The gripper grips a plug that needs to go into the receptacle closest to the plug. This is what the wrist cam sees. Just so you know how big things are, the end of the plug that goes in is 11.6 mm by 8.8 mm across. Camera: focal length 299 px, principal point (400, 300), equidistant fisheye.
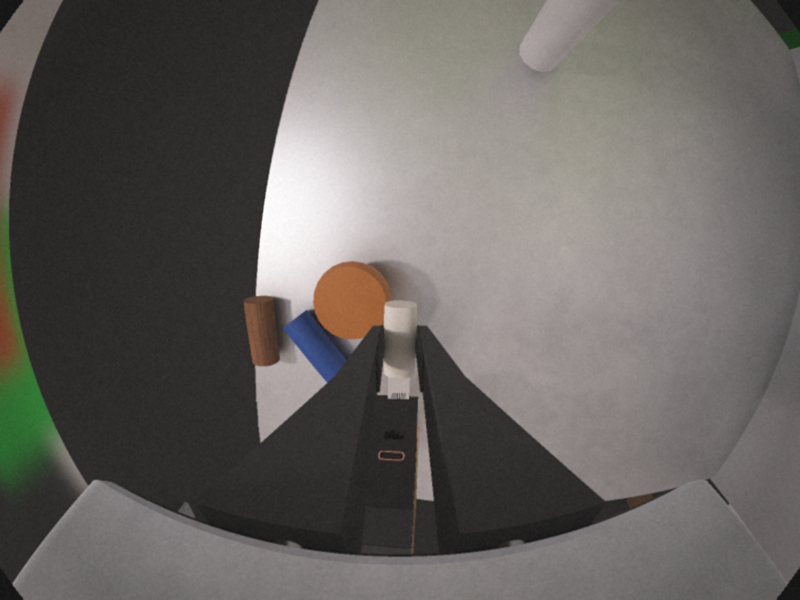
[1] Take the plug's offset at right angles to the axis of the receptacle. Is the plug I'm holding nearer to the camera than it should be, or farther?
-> It's nearer than it should be.

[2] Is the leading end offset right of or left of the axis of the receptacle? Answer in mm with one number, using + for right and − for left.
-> 2.7

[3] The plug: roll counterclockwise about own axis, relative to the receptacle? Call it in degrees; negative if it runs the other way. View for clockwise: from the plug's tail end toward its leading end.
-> 4.4

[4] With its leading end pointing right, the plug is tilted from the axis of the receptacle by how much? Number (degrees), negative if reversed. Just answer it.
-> -1.5

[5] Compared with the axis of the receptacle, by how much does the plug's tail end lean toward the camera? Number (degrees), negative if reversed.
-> -0.4

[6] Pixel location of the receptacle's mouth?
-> (394, 435)

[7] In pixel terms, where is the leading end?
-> (398, 395)

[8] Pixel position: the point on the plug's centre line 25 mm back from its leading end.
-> (399, 356)

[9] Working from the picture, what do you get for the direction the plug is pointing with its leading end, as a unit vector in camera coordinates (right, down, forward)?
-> [-0.03, 0.96, 0.26]

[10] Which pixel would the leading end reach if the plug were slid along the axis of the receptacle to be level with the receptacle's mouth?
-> (398, 437)

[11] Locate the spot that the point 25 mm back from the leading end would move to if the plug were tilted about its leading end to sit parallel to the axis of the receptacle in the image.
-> (398, 356)

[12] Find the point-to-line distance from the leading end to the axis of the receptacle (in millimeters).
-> 3.3
